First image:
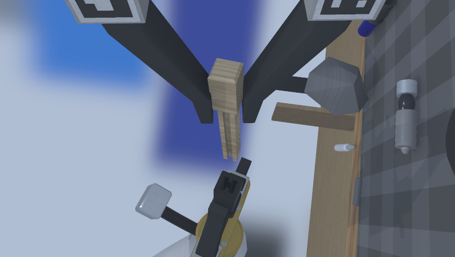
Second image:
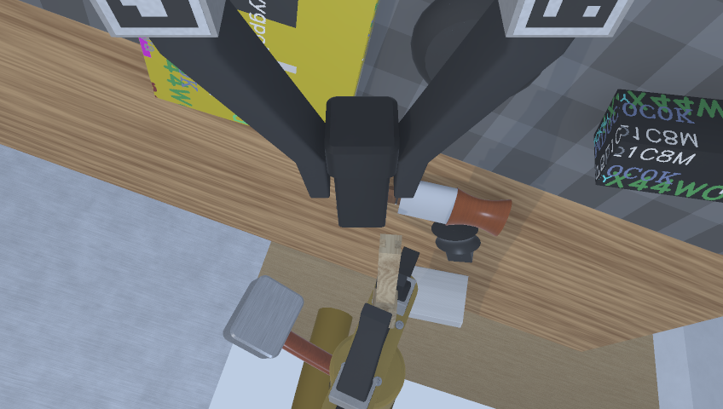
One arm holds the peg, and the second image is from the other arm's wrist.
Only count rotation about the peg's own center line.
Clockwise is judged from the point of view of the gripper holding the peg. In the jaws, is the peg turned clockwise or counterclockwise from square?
clockwise
